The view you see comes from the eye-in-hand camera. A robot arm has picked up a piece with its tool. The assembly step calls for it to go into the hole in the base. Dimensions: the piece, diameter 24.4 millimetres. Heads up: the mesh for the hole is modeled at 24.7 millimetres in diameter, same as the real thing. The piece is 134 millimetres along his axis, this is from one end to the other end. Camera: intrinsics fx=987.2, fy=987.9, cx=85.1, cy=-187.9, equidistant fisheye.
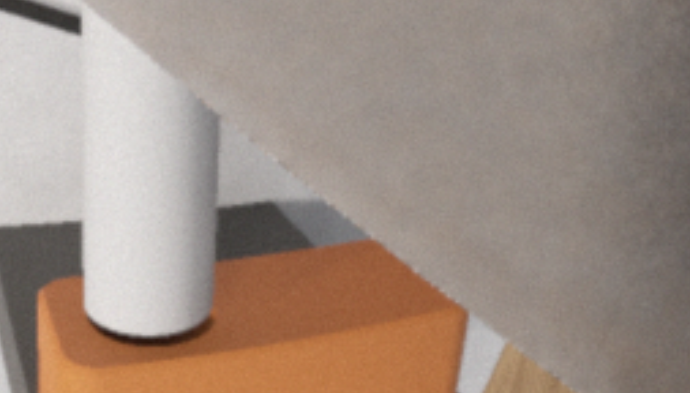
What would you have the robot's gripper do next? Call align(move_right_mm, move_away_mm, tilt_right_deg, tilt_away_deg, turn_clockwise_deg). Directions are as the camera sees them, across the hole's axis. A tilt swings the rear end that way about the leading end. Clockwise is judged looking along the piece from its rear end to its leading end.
align(0.7, 0.8, 0, 1, 0)

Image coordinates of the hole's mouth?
(151, 314)

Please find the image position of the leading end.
(148, 301)

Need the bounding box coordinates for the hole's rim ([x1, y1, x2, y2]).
[87, 284, 215, 346]

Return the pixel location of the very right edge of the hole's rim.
(216, 314)

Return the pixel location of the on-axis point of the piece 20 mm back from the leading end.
(150, 210)

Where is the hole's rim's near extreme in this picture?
(151, 347)

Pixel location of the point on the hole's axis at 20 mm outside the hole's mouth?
(153, 223)

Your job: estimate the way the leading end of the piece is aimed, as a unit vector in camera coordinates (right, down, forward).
[0.01, 1.00, 0.04]

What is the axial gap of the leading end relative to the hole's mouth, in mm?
3.2

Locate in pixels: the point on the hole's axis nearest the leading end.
(152, 299)

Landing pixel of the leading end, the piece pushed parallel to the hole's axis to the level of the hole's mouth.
(148, 315)
